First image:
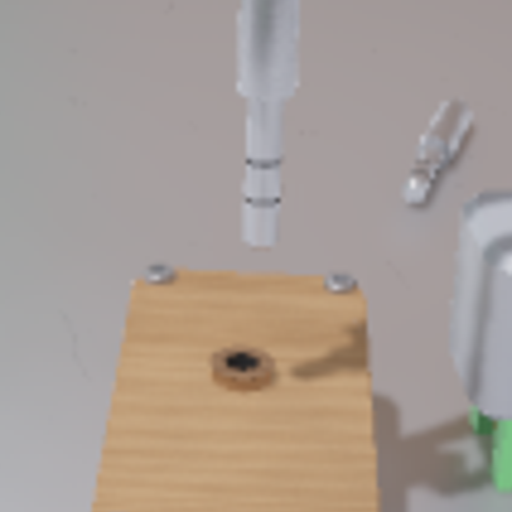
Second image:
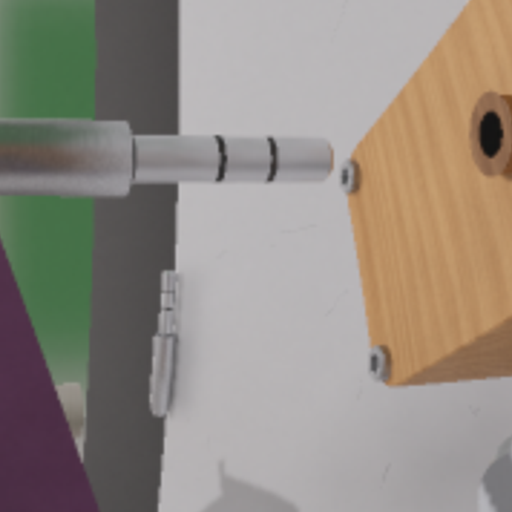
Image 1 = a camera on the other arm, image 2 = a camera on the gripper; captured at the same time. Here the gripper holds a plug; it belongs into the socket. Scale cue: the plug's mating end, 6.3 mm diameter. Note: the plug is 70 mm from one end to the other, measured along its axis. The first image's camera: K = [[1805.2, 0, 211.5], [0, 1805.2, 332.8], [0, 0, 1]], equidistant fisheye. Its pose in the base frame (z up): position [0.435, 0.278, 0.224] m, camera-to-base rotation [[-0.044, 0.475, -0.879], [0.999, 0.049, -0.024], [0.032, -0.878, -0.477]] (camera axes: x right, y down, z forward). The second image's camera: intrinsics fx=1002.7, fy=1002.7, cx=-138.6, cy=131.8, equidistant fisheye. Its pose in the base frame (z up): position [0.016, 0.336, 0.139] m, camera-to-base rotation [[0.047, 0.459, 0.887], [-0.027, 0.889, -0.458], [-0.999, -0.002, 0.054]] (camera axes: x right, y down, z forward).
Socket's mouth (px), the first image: (241, 362)
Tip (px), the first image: (260, 244)
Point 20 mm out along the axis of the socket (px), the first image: (246, 268)
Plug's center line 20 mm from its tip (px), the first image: (264, 143)
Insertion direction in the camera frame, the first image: [-0.03, 0.88, 0.48]
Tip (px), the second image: (328, 159)
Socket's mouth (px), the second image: (490, 134)
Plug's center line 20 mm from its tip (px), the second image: (195, 158)
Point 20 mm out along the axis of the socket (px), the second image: (375, 133)
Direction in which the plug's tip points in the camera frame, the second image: [1.00, 0.01, -0.05]
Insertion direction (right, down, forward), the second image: [1.00, 0.00, -0.05]
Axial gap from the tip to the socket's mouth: 26.8 mm
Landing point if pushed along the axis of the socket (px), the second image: (484, 158)
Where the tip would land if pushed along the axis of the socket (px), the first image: (253, 371)
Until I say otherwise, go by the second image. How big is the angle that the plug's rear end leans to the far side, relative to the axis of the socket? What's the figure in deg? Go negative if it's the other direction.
0
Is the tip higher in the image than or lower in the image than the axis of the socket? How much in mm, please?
3.6 mm lower
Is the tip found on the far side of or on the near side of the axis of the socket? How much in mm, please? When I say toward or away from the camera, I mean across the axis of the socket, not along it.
1.9 mm to the far side
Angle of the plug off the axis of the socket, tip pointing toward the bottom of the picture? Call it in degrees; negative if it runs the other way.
0
